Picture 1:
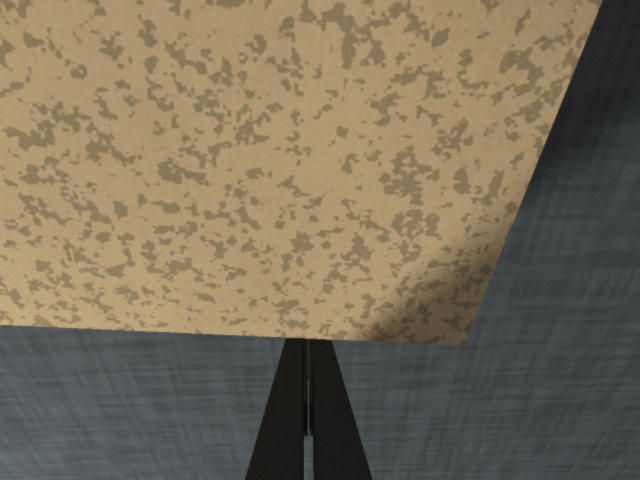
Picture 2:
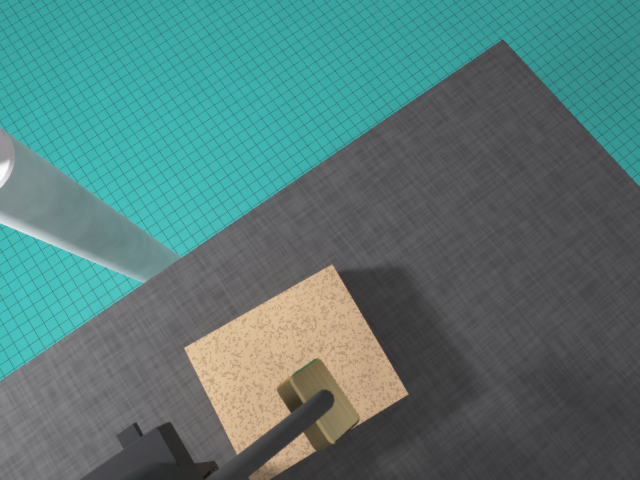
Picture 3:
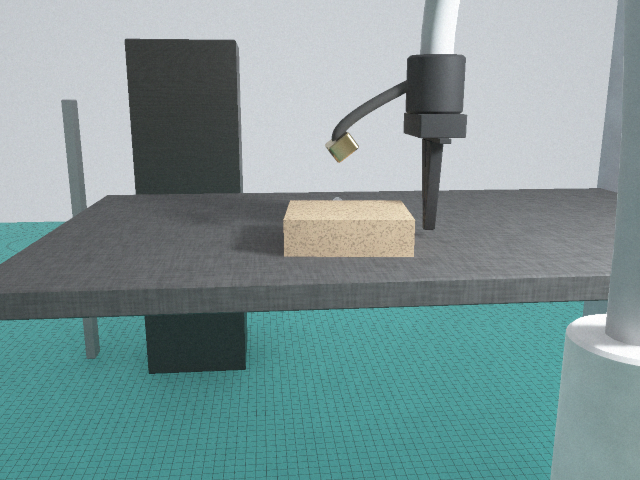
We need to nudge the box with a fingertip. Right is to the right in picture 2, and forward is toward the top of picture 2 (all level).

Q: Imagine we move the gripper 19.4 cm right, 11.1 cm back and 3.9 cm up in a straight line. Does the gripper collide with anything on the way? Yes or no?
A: No
